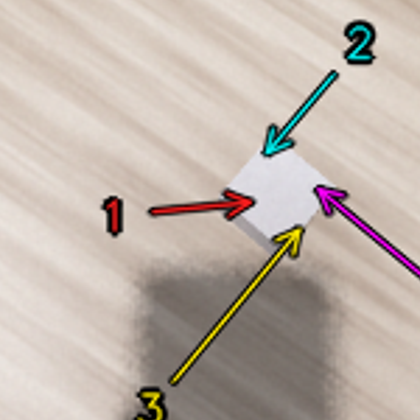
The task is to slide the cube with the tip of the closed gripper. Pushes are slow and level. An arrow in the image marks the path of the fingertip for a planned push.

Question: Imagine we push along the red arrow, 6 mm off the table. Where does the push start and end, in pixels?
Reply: From (152, 211) to (250, 202)

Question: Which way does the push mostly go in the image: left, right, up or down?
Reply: right

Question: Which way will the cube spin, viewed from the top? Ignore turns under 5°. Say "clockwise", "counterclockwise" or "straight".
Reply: straight
